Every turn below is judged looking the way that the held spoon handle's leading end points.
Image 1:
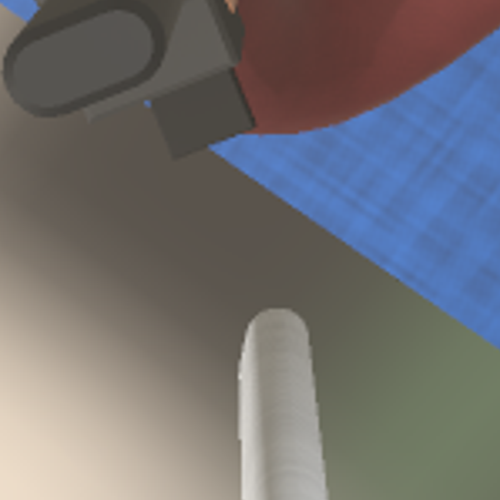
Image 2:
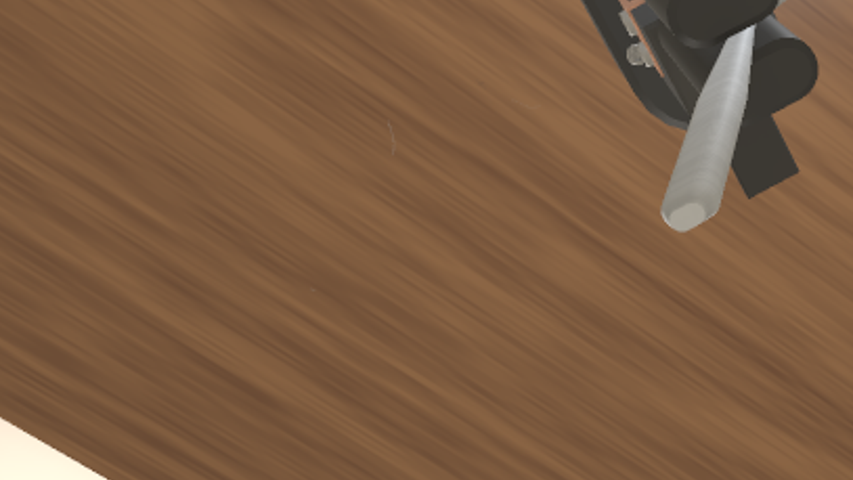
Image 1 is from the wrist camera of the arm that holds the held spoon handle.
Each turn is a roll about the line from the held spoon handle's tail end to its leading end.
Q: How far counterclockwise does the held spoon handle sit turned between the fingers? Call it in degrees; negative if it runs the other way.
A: -5
